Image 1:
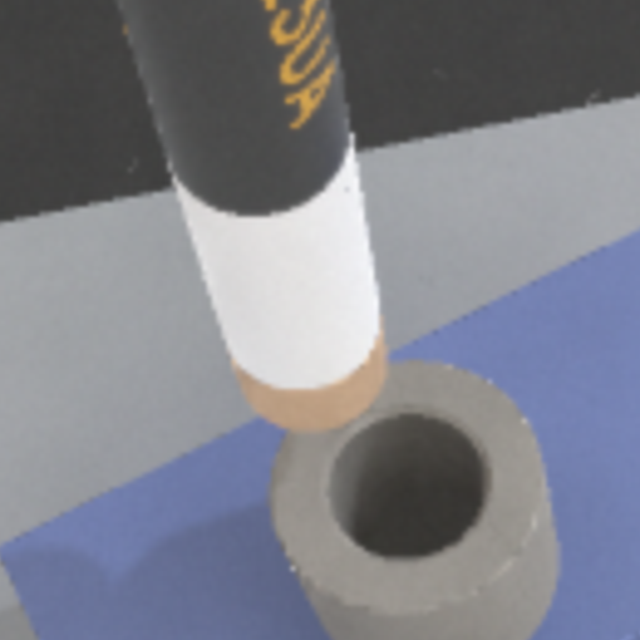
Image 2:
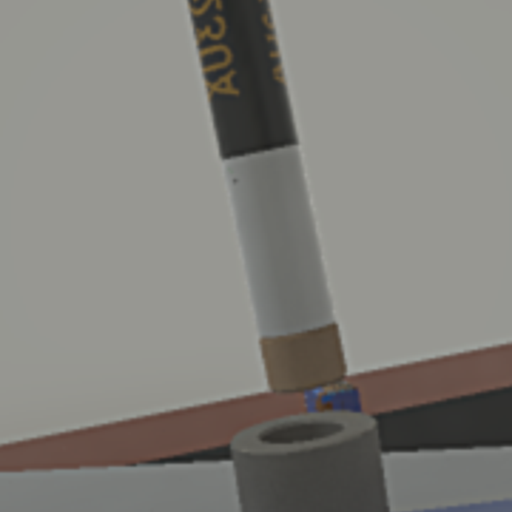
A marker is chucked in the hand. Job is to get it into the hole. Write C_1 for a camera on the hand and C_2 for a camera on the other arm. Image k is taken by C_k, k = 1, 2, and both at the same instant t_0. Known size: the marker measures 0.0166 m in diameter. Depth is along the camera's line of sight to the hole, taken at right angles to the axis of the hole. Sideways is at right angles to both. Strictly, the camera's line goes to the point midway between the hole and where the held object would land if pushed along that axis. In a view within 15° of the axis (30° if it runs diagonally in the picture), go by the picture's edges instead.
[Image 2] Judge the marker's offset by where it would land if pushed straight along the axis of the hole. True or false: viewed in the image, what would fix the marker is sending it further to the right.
False

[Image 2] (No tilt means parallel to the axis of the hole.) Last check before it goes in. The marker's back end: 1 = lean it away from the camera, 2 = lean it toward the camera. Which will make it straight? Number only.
2

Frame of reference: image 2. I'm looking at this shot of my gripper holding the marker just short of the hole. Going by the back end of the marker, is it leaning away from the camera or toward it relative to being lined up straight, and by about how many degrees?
Away from the camera, 2.2°

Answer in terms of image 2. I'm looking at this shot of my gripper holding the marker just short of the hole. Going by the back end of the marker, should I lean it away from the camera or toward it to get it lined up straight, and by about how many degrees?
Toward the camera, 2.2°

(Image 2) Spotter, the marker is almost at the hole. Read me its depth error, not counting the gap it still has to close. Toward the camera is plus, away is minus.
+12.5 mm

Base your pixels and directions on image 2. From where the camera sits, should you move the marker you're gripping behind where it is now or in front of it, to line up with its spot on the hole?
Behind

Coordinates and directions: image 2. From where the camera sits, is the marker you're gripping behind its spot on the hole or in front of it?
In front

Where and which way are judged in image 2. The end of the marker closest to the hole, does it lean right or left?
It leans right.

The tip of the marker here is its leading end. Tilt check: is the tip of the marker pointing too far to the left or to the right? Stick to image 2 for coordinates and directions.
right

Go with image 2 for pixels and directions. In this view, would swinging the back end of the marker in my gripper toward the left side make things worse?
Yes
